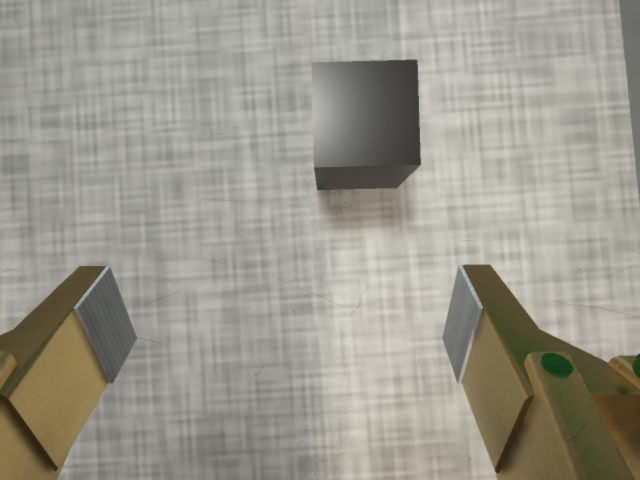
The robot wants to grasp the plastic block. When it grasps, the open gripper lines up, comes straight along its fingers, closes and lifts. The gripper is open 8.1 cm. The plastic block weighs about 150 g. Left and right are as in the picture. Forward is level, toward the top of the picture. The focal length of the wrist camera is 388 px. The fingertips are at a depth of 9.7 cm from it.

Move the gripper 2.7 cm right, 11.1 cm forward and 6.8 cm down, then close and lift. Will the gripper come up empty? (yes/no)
yes

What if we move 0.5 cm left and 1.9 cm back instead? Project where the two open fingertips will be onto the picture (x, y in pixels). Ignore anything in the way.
(103, 382) and (430, 382)

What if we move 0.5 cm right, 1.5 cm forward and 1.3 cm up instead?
(116, 241) and (490, 240)

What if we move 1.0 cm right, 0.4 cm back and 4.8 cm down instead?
(216, 300) and (434, 299)

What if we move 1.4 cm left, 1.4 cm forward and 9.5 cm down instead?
(196, 253) and (359, 252)
